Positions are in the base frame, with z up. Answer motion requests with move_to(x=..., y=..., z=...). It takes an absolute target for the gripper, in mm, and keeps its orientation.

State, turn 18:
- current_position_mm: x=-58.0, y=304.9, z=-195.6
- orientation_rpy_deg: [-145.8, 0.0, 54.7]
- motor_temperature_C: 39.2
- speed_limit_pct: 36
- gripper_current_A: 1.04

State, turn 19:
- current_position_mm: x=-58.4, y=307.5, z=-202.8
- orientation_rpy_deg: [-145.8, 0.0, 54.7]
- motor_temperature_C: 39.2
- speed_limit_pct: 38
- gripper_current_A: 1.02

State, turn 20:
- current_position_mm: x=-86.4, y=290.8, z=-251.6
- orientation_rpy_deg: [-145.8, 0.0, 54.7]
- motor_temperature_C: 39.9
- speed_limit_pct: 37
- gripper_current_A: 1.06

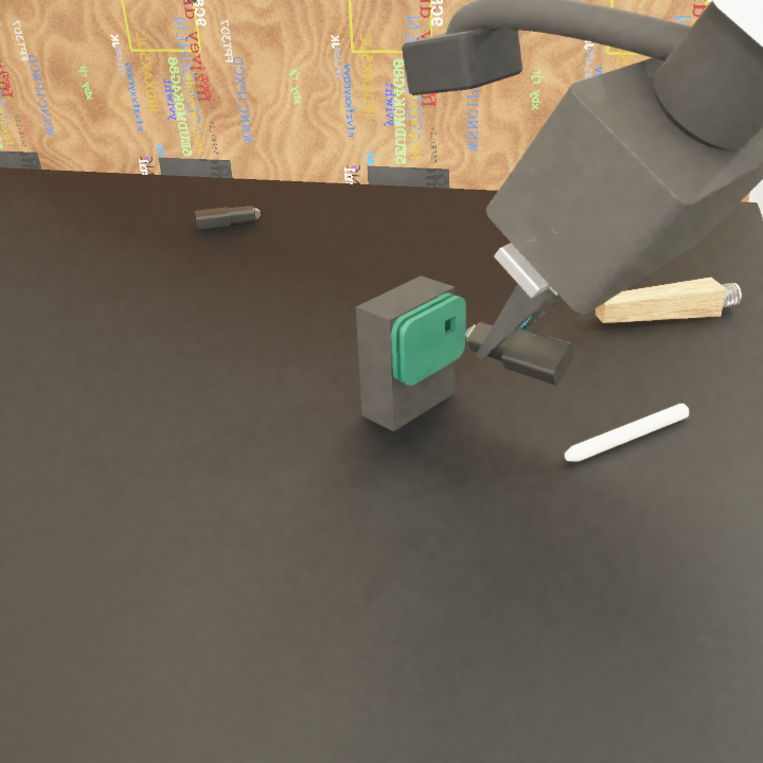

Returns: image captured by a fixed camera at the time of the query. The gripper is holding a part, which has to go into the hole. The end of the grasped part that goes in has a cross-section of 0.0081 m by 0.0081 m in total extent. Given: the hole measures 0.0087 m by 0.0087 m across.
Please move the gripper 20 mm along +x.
move_to(x=-66.4, y=290.8, z=-251.6)

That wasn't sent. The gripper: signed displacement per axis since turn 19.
x=-28.0, y=-16.7, z=-48.8

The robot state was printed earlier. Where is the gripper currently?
x=-86.4, y=290.8, z=-251.6
